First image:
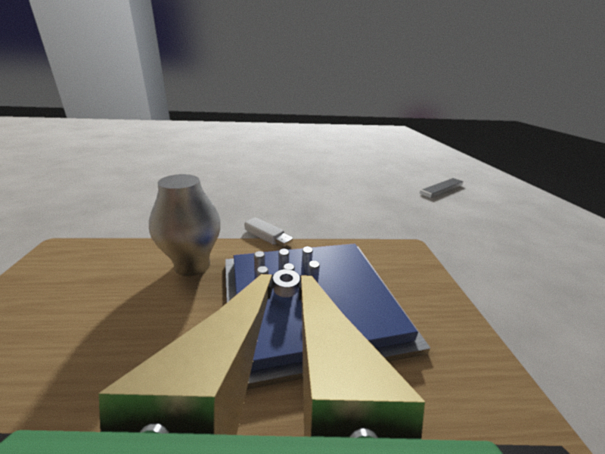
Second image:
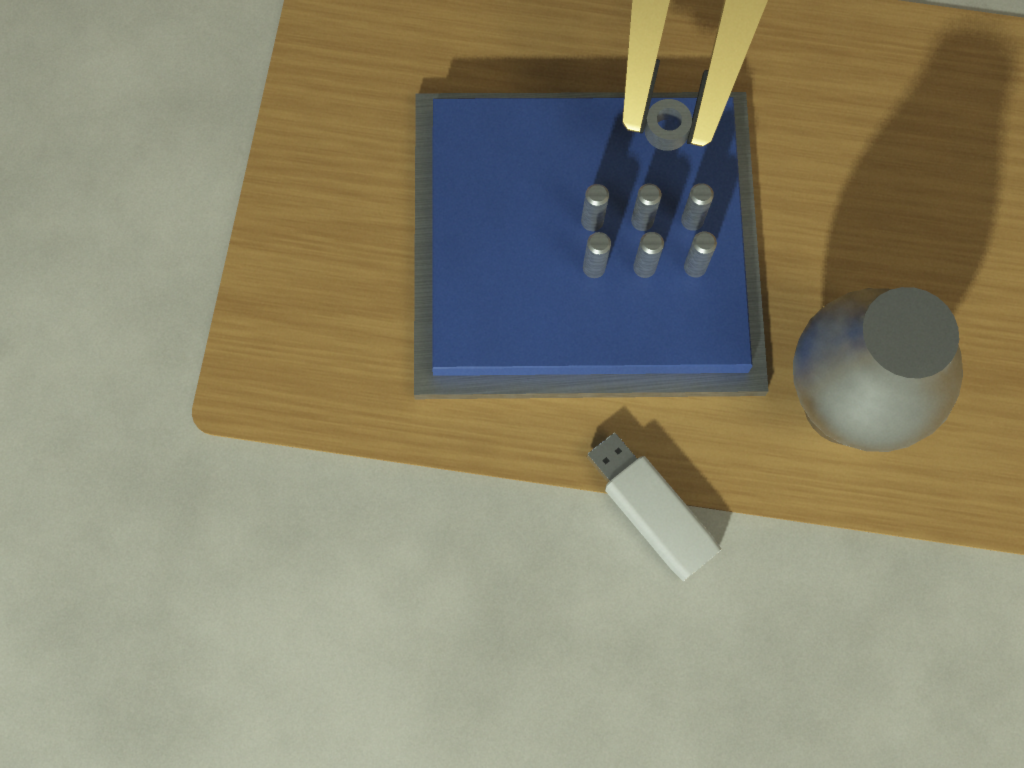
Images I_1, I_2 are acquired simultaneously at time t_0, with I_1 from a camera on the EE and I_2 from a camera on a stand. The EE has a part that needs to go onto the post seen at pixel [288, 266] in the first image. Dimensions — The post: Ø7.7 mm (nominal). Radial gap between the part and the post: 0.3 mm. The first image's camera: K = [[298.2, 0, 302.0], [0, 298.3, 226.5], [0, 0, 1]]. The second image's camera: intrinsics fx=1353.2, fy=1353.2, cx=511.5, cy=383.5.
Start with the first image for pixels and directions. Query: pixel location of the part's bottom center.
[285, 288]
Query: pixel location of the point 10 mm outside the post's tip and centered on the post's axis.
[289, 253]
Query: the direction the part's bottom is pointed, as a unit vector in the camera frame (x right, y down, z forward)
[-0.07, 0.87, 0.49]
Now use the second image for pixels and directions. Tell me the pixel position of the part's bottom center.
[666, 131]
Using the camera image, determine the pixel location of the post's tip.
[650, 193]
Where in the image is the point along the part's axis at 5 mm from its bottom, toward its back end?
[668, 123]
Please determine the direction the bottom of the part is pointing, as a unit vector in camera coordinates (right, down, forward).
[0.00, 0.29, 0.96]
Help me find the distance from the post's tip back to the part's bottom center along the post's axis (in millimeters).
1.2 mm
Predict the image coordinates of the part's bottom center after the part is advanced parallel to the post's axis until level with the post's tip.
[666, 132]
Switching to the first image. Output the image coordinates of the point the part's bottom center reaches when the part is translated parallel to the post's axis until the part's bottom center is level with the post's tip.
[285, 290]
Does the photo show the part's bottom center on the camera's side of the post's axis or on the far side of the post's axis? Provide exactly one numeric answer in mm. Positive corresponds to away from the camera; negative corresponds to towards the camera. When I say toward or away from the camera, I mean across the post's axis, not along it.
-22.7
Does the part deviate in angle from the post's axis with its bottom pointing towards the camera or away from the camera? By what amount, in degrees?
0°
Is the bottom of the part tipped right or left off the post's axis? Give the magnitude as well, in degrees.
left, 1°
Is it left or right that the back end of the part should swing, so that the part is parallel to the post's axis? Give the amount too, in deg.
left, 1°
